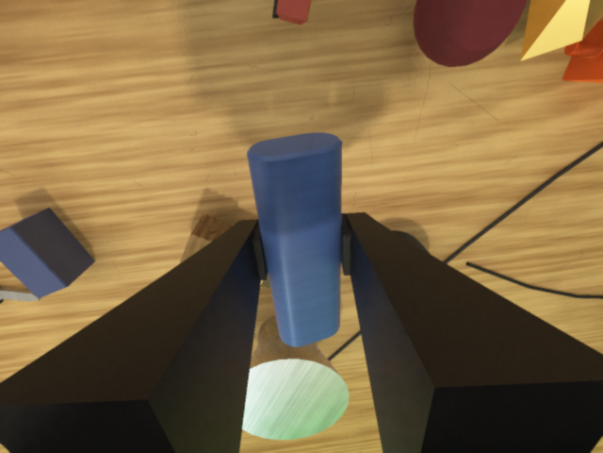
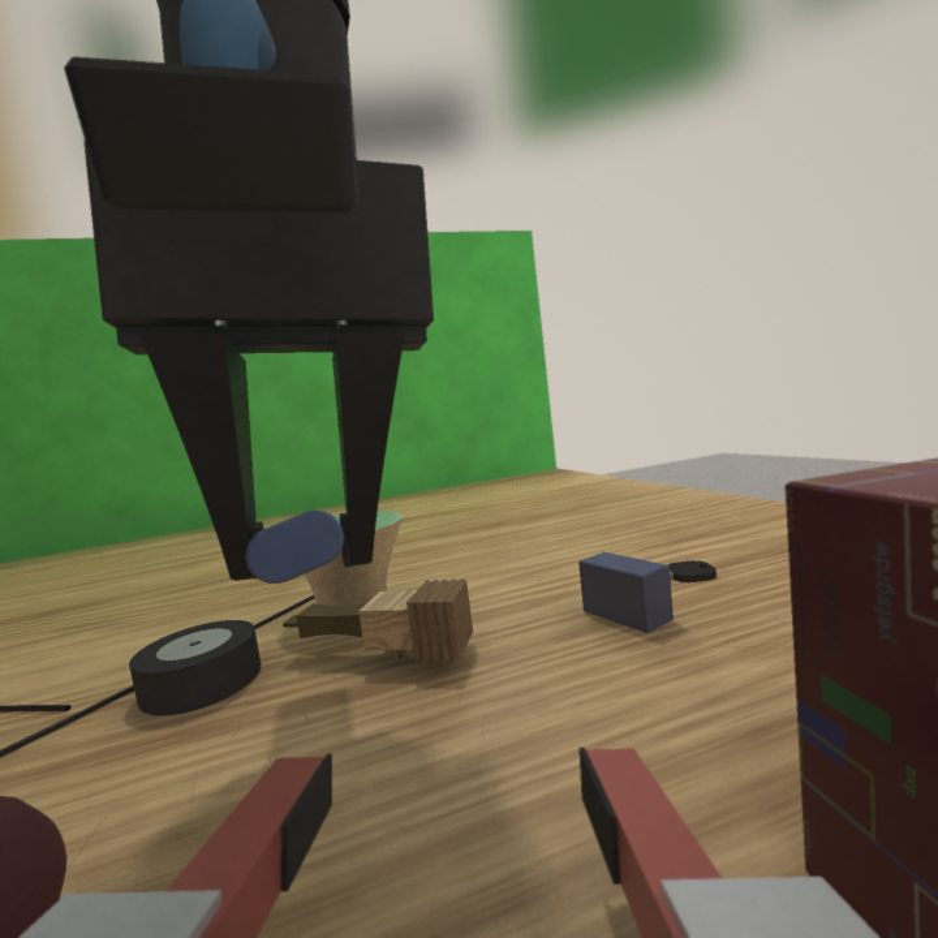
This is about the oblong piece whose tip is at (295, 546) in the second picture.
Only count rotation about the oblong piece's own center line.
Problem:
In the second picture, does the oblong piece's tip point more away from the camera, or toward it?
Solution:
toward

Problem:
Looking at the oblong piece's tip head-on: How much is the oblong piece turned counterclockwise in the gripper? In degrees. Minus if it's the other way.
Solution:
17

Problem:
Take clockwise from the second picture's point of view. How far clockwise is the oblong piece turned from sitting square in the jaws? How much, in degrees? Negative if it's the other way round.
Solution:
-17

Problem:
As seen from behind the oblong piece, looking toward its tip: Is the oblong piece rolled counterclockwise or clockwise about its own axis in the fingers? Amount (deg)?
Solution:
clockwise, 17°
